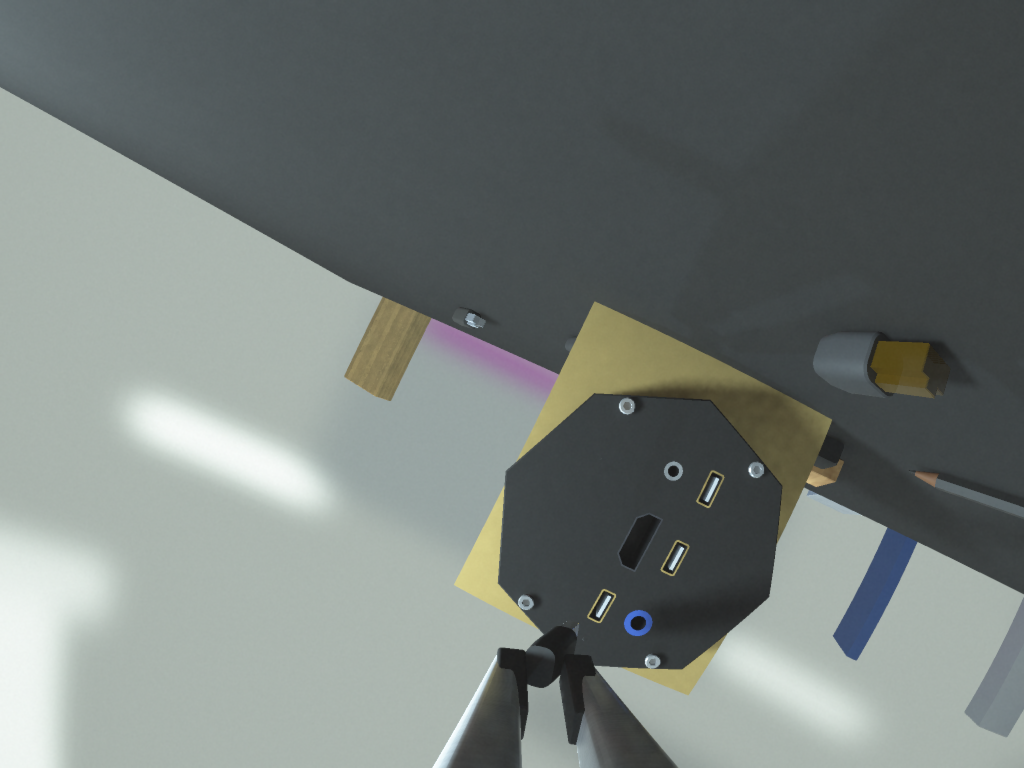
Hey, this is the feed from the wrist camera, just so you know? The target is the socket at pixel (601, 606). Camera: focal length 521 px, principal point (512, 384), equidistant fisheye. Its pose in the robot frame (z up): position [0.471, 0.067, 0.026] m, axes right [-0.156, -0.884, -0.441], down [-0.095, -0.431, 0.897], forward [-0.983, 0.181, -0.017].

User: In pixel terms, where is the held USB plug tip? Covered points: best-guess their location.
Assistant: (570, 636)

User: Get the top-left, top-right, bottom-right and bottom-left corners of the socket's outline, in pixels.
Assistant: (603, 590), (614, 595), (599, 622), (588, 616)

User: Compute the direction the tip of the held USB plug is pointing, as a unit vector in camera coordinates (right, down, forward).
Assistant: [0.37, 0.20, 0.91]

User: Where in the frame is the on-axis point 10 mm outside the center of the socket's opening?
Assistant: (601, 615)

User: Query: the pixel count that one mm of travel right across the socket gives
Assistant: 2.6

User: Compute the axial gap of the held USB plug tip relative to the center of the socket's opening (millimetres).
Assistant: 16.4 mm

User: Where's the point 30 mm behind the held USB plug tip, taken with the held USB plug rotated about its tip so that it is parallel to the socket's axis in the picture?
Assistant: (565, 672)

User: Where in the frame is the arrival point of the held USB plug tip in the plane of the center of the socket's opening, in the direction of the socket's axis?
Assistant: (573, 621)

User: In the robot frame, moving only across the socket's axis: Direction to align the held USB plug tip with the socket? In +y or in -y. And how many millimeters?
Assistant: -y, 6.8 mm

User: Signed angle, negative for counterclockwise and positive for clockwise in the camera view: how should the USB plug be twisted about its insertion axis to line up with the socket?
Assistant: 19°

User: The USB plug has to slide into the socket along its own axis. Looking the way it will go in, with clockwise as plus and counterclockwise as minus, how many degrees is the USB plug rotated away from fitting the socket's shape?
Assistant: -19°

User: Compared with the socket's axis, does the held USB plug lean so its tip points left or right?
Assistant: right

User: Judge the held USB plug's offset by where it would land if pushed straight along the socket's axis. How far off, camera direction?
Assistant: 6.5 mm too far from the camera.

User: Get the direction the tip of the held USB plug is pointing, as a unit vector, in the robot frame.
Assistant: [-0.97, -0.24, 0.00]

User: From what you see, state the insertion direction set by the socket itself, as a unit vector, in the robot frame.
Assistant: [-1.00, 0.00, 0.00]

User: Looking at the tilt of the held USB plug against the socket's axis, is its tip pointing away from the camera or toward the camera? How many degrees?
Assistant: away, 6°
